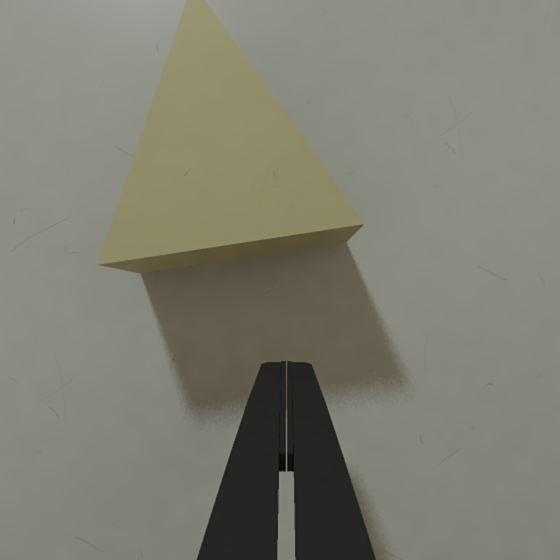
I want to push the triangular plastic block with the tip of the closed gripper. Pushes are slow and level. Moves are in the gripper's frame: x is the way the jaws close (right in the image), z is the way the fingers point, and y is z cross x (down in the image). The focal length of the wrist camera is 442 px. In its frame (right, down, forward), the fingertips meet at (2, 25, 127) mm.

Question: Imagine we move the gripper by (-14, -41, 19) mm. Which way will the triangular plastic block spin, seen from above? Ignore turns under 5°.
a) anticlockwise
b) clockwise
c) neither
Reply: c
